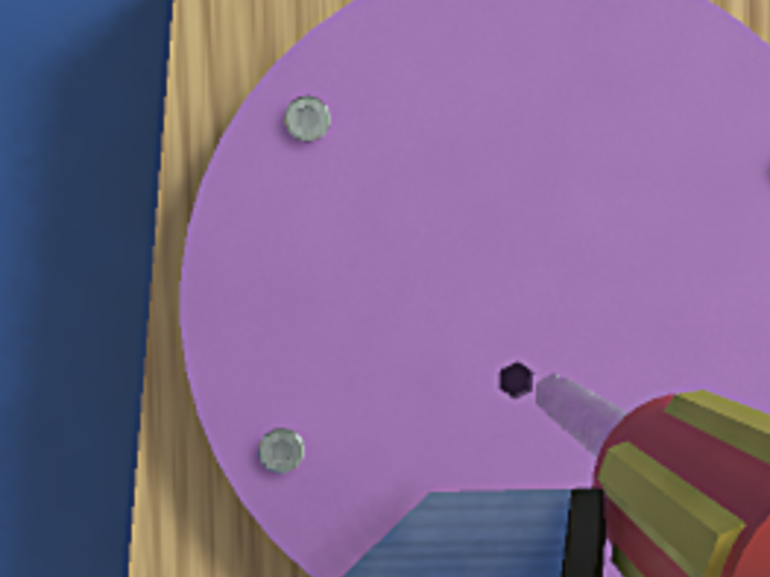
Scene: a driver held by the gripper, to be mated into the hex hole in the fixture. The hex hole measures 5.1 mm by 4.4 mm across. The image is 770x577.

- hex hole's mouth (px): [516, 380]
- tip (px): [553, 393]
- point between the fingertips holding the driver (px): [717, 506]
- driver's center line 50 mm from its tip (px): [611, 434]
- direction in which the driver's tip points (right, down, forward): [-0.21, -0.02, 0.98]
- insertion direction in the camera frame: [-0.21, -0.02, 0.98]
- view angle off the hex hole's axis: 6 degrees
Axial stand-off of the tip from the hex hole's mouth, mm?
Unclear from nearly end-on: probably 20 to 43 mm. A side view would settle it.
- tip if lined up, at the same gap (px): [533, 393]
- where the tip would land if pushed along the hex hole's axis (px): [534, 379]
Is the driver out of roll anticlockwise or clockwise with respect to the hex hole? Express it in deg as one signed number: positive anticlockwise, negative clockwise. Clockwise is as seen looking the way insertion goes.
6
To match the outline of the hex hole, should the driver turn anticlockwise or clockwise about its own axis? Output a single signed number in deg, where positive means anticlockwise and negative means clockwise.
-6
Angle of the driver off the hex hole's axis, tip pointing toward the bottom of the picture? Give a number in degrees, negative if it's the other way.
0
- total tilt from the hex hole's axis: 0 degrees
